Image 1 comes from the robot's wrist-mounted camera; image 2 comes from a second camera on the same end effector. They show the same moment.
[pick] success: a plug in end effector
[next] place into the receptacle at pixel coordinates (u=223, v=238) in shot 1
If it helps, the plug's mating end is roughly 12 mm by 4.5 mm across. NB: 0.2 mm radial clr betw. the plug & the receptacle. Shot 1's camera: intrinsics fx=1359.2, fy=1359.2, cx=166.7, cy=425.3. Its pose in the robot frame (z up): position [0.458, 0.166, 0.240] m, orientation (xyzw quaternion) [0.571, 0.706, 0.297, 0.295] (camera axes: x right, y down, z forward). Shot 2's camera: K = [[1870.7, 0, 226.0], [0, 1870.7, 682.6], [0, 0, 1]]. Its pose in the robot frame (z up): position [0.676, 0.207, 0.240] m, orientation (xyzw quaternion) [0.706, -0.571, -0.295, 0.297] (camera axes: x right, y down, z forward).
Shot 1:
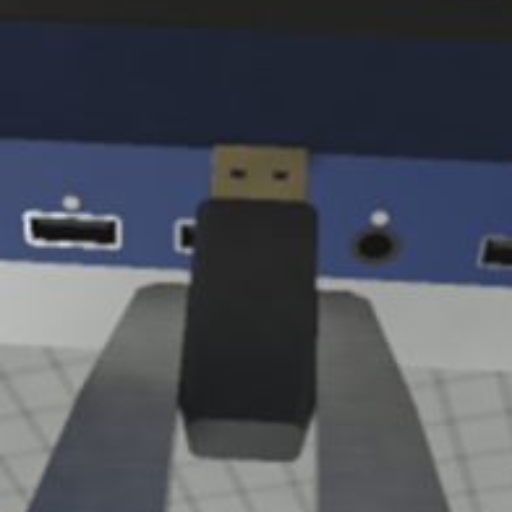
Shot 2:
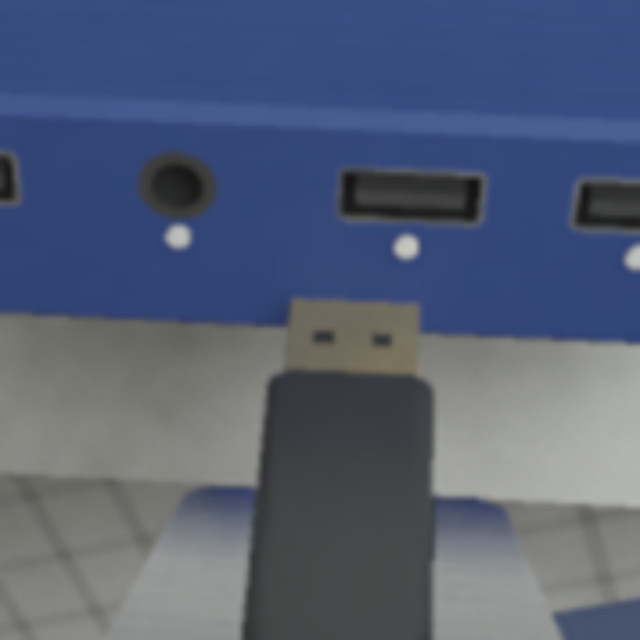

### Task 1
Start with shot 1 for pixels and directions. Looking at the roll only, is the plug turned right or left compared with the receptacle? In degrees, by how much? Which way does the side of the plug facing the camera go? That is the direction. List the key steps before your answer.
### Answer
Across its tip, its midline runs from (213, 158) to (306, 162)
Matched to the receptacle, that would run from (213, 158) to (306, 162)
So it's rolled about 0°
Answer: 0°
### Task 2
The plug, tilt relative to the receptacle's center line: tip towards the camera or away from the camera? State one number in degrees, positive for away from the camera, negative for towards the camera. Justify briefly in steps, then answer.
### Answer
Tip at (259, 160)
30 mm back along its center line: (251, 325)
If it were straight, that would be at (251, 325)
The difference has a component of 0.0 px away from the camera
At about 6.18 px/mm, that's 0.0 / 6.18 = 0.0 mm
Its rear end leans asin(0.0 / 30) = 0° that way
Answer: 0
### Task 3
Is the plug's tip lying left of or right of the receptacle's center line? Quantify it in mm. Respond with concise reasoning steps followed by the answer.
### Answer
Tip at (259, 160), receptacle at (223, 238)
Gap along the axis ≈ 0.1 mm
Pushed straight in, it lands at (259, 159)
Its miss has a component of 31.3 px right
Scale that way ≈ 7.52 px/mm
Offset = 31.3 / 7.52 = 4.2 mm
Answer: right, 4.2 mm
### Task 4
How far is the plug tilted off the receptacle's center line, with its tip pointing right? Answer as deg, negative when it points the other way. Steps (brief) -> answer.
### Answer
Tip at (259, 160)
30 mm back along its center line: (251, 325)
If it were straight, that would be at (251, 325)
The difference has a component of 0.0 px left
At about 8.73 px/mm, that's 0.0 / 8.73 = 0.0 mm
Its rear end leans asin(0.0 / 30) = 0° that way
Answer: 0
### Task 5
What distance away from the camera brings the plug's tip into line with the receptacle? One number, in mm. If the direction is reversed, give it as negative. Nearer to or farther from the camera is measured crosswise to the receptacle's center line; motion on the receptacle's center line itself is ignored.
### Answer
13.7
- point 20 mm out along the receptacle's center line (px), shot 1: (215, 342)
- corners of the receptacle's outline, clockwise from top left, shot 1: (178, 222), (269, 226), (267, 253), (178, 248)
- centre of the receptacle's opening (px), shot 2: (410, 196)
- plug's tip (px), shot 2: (354, 319)
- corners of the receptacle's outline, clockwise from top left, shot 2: (342, 169), (483, 176), (478, 222), (339, 216)
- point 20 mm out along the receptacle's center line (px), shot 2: (407, 341)
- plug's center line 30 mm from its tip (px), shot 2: (341, 545)
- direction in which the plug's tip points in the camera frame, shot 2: [0.08, -0.76, 0.65]
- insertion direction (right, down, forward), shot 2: [0.08, -0.76, 0.65]
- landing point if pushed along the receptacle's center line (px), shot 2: (354, 318)
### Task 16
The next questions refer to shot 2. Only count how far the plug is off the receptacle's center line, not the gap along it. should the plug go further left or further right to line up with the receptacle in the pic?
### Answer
further right
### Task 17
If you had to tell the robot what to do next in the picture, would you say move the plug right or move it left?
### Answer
I'd say move it right.
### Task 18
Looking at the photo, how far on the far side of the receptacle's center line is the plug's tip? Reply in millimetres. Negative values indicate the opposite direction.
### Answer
13.6
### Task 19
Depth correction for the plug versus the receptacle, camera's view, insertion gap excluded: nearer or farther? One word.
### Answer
nearer
